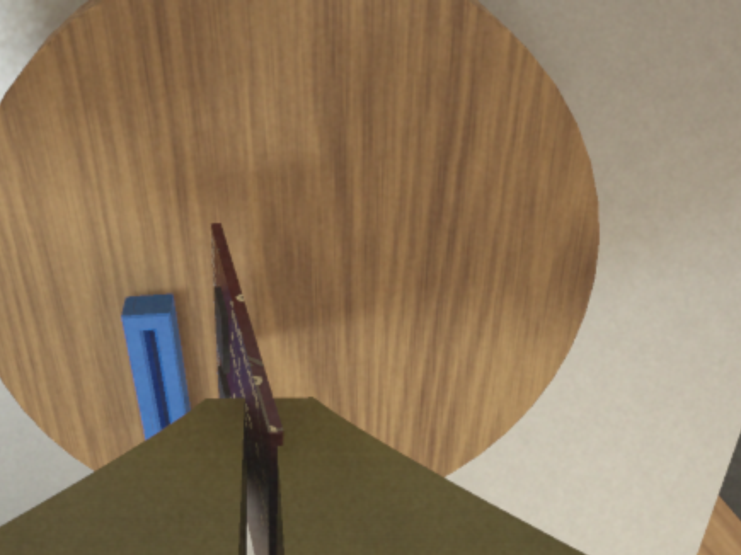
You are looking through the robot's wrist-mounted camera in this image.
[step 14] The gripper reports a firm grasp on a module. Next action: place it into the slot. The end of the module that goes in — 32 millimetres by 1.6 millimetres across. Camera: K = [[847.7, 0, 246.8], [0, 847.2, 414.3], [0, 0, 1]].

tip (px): (219, 312)
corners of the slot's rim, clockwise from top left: (142, 332), (153, 331), (177, 470), (167, 470)
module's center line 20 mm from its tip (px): (238, 387)
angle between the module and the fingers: 10°
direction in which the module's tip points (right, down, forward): [-0.16, -0.63, 0.76]
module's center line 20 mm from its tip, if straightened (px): (215, 385)
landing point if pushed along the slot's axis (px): (220, 291)
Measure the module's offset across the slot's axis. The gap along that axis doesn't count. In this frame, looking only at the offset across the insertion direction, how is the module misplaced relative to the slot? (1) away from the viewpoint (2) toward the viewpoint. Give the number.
2
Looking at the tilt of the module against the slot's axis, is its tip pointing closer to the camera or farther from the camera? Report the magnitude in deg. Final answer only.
0°
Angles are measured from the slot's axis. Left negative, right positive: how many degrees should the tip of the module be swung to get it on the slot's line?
10°
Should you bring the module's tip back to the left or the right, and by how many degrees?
The right, 10°
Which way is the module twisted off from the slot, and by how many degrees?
Clockwise, 3°
